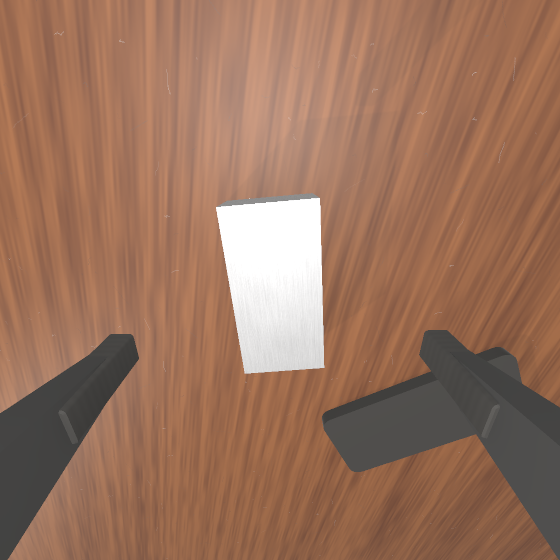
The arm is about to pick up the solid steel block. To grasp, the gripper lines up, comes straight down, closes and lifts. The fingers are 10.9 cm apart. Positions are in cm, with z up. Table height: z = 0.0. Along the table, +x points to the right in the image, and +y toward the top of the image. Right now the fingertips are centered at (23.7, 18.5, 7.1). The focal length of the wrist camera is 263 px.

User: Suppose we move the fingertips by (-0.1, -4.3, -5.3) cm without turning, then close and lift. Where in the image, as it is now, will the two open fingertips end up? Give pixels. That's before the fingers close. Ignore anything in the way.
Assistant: (191, 351) and (363, 349)

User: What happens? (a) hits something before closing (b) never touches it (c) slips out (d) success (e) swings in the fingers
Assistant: e
